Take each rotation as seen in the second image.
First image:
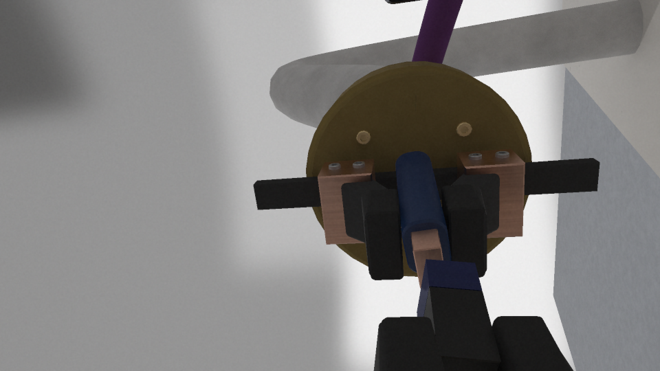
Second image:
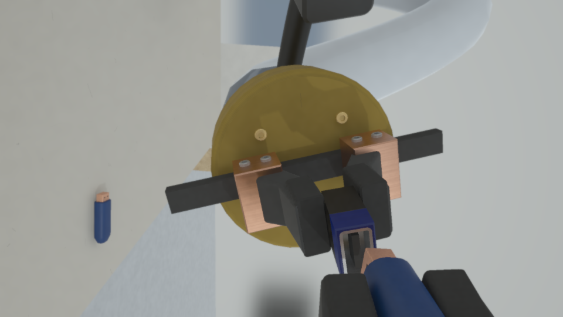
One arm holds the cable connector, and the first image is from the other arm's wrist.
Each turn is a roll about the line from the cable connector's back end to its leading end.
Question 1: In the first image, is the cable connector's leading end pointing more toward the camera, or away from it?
Toward
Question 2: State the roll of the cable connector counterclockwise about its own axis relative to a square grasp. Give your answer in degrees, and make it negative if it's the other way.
-6
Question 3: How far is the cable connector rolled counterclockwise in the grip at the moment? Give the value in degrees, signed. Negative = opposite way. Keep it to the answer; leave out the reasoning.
-6
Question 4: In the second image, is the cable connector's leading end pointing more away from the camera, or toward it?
Away
